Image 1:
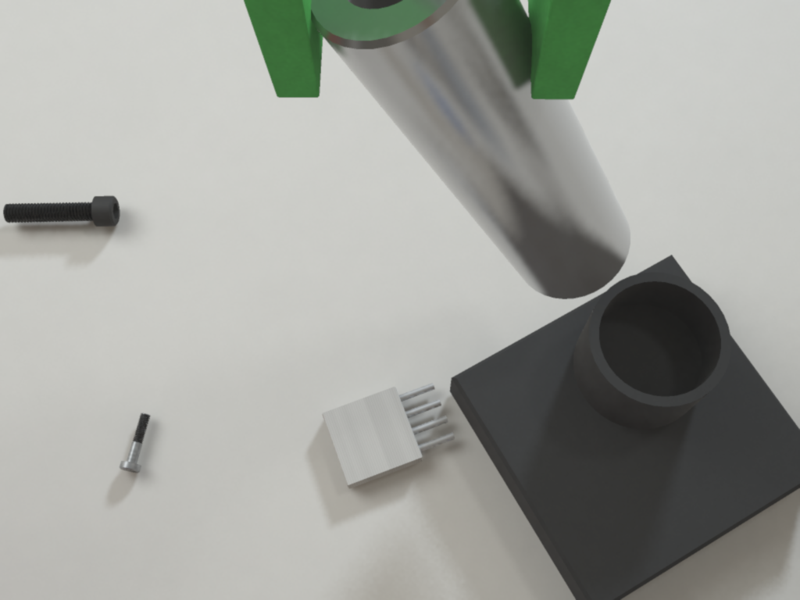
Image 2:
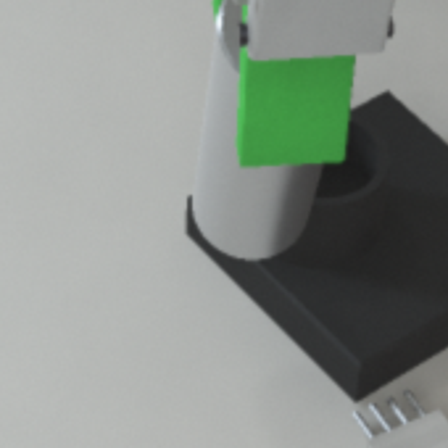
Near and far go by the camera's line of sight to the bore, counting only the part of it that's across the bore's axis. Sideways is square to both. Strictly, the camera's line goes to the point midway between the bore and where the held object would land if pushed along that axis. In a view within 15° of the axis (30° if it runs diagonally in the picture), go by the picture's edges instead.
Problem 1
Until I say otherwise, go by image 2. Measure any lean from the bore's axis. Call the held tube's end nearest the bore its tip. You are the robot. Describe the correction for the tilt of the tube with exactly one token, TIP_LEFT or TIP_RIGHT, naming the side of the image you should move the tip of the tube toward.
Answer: TIP_RIGHT
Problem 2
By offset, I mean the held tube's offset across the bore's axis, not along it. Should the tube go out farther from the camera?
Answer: Yes
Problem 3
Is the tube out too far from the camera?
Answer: No
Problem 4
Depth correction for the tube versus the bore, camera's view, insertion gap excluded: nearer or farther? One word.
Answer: farther
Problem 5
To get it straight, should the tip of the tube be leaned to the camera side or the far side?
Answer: Lean it 23° to the camera side.
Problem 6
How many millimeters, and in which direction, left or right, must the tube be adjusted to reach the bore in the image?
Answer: 17.1 mm, right
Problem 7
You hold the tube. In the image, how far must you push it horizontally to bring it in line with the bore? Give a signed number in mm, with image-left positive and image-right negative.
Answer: -17.1 mm
